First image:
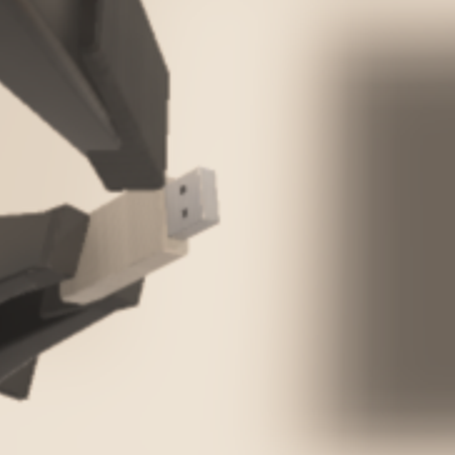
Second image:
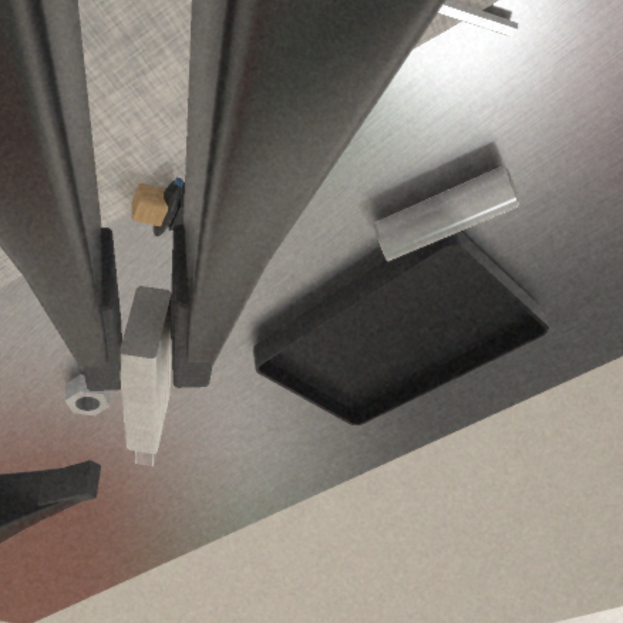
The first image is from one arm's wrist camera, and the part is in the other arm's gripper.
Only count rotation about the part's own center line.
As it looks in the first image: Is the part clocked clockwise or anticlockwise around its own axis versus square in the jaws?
anticlockwise
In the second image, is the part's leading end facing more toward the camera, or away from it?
away
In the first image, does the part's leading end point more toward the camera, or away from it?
toward
